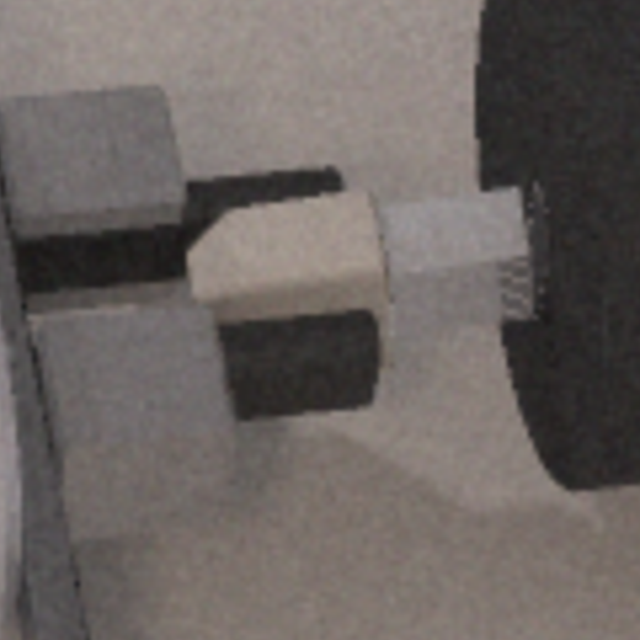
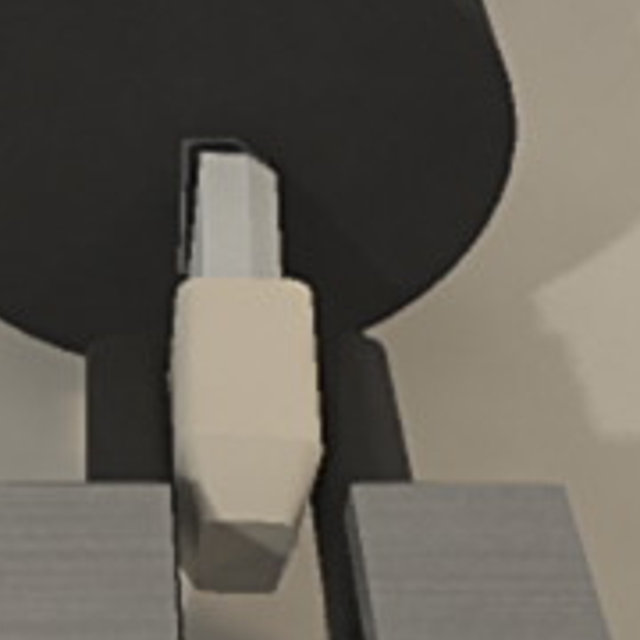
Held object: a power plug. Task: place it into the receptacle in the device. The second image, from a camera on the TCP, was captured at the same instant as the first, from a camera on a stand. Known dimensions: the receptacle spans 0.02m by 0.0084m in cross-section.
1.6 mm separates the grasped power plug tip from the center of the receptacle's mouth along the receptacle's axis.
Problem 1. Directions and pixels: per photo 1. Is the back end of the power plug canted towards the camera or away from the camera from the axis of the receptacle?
away
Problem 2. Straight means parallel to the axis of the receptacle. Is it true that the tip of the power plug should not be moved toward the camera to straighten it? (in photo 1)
Yes
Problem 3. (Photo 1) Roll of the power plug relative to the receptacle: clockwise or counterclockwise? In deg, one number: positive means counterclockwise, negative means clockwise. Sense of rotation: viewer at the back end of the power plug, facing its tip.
-2
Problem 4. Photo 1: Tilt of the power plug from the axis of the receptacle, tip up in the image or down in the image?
up
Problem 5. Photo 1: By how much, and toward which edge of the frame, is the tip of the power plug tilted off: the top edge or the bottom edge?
2° toward the top edge
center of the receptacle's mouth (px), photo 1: [535, 256]
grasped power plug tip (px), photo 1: [526, 259]
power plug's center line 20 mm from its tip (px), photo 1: [367, 283]
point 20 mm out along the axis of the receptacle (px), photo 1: [379, 275]
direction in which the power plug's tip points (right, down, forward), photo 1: [0.99, -0.15, 0.01]
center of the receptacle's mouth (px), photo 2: [221, 208]
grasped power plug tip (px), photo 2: [232, 211]
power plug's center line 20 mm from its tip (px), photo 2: [235, 362]
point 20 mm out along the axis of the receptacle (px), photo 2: [235, 343]
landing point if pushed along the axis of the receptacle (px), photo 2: [231, 201]
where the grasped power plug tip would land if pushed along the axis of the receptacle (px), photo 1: [538, 257]
